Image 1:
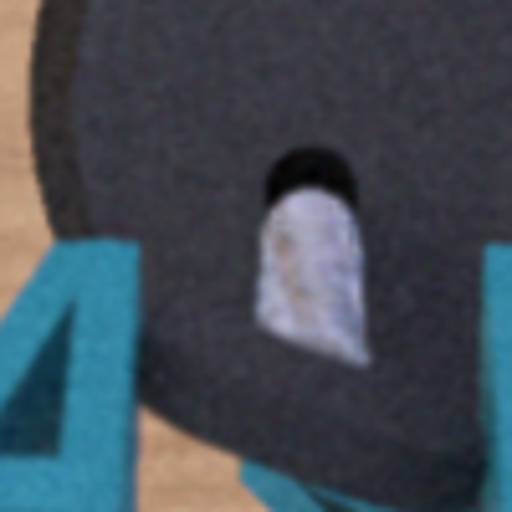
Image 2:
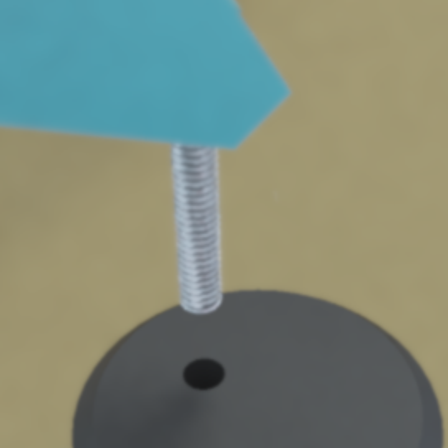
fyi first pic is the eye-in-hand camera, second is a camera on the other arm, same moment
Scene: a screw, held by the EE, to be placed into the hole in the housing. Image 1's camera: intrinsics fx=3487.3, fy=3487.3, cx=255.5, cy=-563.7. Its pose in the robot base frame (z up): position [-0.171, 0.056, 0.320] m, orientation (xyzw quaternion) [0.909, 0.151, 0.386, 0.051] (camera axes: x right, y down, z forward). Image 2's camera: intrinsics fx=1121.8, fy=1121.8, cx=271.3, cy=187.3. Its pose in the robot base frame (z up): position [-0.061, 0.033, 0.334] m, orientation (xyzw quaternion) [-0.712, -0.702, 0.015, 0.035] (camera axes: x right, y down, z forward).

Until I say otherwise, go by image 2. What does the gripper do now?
It's lined up and straight, so slide it straight in.
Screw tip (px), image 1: [310, 238]
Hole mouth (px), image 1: [311, 192]
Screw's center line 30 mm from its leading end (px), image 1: [309, 421]
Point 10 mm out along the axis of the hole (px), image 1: [310, 237]
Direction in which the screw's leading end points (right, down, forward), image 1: [0.02, 0.03, 1.00]
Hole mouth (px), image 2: [203, 373]
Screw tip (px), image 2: [200, 300]
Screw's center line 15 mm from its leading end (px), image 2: [195, 173]
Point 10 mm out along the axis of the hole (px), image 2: [200, 301]
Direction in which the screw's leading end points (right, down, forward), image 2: [-0.01, 0.78, 0.62]
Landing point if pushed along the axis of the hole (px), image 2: [203, 373]
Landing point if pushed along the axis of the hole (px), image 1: [311, 192]
